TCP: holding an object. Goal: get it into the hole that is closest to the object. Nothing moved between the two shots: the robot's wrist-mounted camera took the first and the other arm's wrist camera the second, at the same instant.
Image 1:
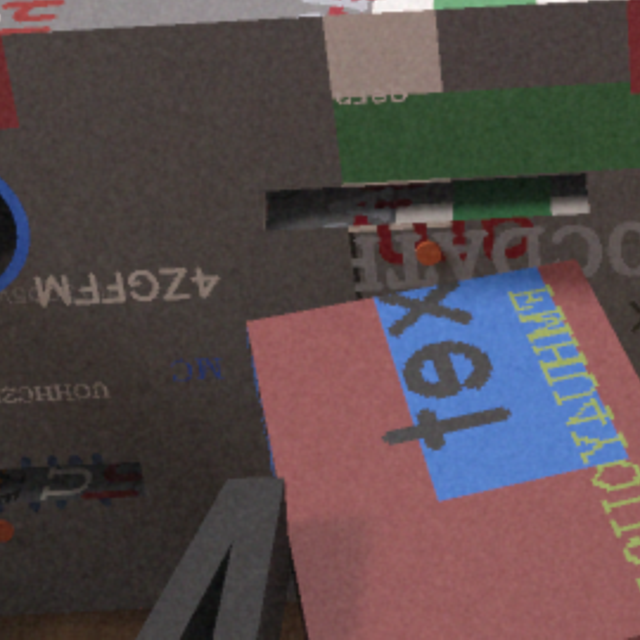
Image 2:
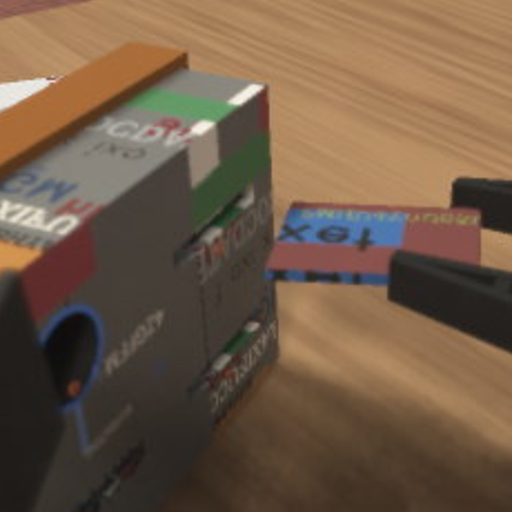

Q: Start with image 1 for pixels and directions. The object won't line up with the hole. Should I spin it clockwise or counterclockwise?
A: Spin it 4° counterclockwise.
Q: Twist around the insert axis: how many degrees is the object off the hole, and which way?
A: 4°, clockwise
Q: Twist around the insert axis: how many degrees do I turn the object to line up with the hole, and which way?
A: 4°, counterclockwise
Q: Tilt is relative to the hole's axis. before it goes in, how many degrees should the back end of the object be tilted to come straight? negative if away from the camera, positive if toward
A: -4°
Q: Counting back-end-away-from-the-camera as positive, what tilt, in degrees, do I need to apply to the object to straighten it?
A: 4 degrees
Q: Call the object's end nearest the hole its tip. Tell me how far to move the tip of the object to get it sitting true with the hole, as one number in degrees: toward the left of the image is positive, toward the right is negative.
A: -16°
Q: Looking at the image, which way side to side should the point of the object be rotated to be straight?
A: Right
